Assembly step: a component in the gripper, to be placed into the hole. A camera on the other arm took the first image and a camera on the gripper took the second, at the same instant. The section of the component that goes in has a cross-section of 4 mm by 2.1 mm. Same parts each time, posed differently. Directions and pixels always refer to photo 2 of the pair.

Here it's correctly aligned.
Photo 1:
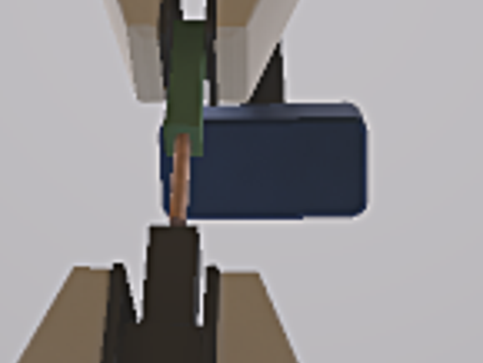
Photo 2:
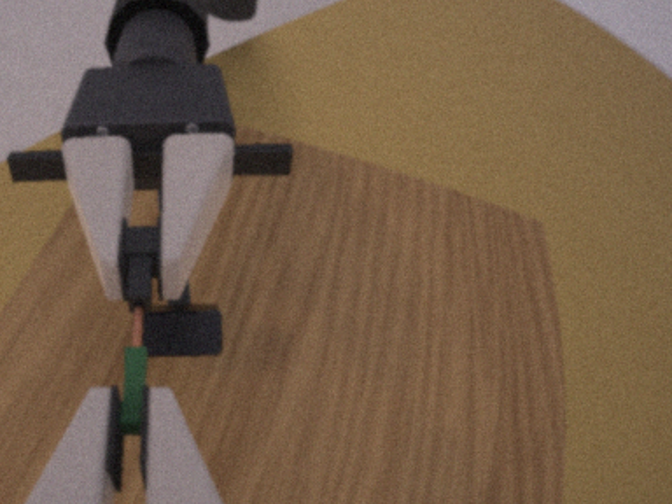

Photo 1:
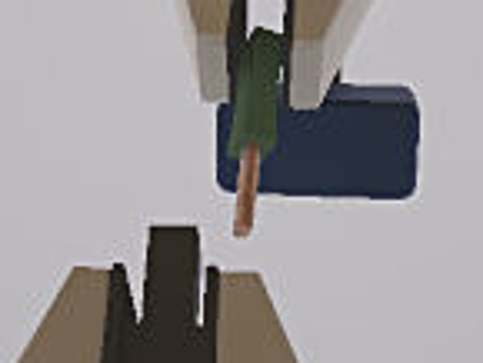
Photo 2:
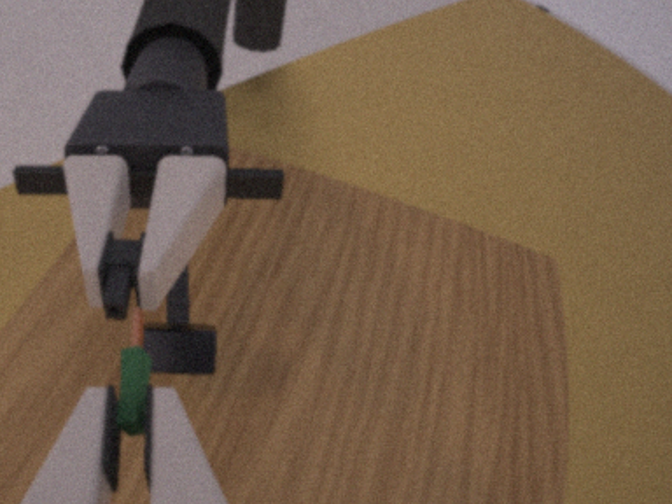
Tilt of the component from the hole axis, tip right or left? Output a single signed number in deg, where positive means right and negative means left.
-5

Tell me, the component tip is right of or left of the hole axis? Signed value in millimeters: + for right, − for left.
6.7
